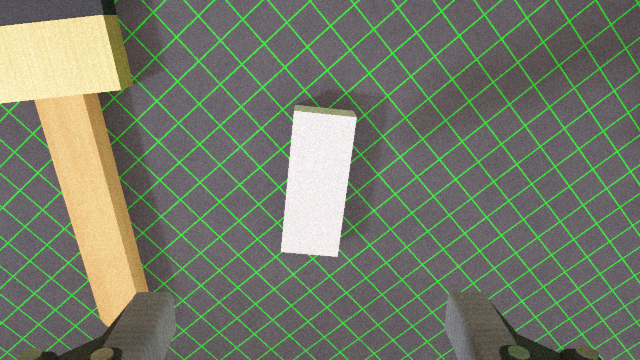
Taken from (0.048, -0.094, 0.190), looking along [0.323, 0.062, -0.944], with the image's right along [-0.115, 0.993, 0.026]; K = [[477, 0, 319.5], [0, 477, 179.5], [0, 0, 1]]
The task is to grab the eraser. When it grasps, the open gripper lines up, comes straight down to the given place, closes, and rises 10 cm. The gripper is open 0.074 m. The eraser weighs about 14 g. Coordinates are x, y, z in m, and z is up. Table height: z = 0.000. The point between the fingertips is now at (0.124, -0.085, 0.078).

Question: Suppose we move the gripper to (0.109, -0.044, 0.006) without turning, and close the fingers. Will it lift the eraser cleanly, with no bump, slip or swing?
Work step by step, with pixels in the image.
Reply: Open fingertips: (322, 185) and (501, 185)
Their height above the table: 0.006 m
Way in: a finger hits the eraser at (319, 204).
Answer: No
